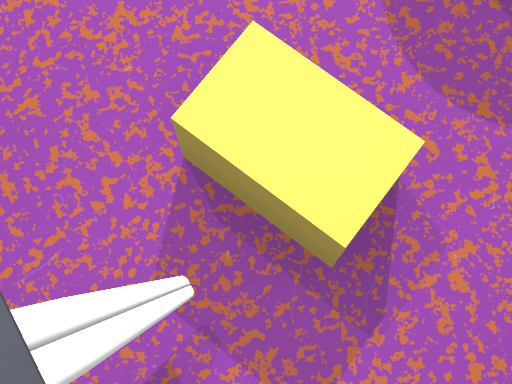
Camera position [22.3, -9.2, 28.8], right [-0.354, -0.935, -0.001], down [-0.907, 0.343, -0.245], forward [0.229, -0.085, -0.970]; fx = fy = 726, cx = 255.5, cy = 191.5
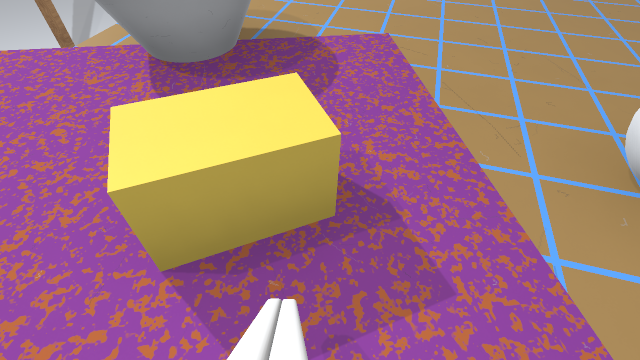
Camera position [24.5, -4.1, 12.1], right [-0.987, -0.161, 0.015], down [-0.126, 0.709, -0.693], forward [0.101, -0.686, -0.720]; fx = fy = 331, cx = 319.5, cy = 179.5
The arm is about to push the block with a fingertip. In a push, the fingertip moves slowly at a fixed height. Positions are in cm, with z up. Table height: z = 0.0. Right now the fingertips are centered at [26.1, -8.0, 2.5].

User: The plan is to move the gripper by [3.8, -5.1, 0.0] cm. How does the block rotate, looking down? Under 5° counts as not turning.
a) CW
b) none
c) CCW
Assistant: a

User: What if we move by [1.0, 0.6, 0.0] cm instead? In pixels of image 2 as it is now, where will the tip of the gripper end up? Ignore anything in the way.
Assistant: [243, 319]
